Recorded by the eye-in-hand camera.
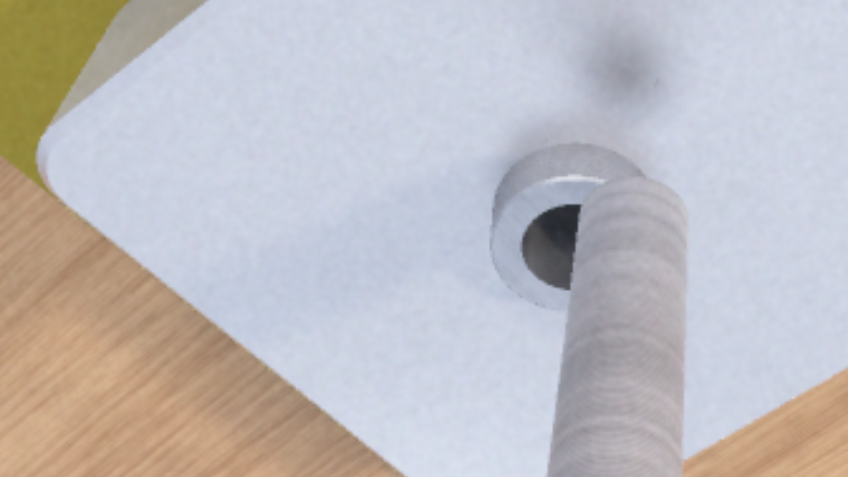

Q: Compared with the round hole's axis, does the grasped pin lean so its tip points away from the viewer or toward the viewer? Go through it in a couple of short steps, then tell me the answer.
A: If it were straight, the grasped pin would be seen about 35° from end-on
It's seen about 38° from end-on
Its tail end leans 38 - 35 = 3° away from the viewer, so its tip points toward the viewer
So: toward

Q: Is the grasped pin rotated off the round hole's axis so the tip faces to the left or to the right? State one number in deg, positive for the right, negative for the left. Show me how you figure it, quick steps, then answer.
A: Tip at [634, 210]
30 mm back along its center line: [621, 383]
If it were straight, that would be at [643, 371]
The difference has a component of 21.7 px to the left
At about 9.38 px/mm, that's 21.7 / 9.38 = 2.3 mm
Its tail end leans asin(2.3 / 30) = 4° that way, so its tip points to the right
So: 4

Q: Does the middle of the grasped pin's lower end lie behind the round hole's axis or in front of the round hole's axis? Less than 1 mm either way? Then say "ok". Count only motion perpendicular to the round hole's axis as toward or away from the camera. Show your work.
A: Tip at [634, 210], round hole at [574, 248]
Gap along the axis ≈ 8.1 mm
Pushed straight in, it lands at [633, 174]
Its miss has a component of 72.5 px toward the viewer
Scale that way ≈ 6.27 px/mm
Offset = 72.5 / 6.27 = 11.6 mm
So: in front

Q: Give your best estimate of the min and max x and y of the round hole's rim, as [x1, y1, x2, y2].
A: [521, 204, 628, 290]

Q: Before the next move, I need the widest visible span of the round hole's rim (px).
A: 107

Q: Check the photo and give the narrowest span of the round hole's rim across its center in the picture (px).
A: 86

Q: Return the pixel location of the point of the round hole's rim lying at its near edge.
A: [573, 204]

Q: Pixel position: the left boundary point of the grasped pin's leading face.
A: [596, 209]

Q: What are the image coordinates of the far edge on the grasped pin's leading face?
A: [635, 239]

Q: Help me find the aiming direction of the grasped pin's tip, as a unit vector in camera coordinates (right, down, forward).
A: [0.03, -0.62, 0.78]

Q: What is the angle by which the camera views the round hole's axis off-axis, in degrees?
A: 36
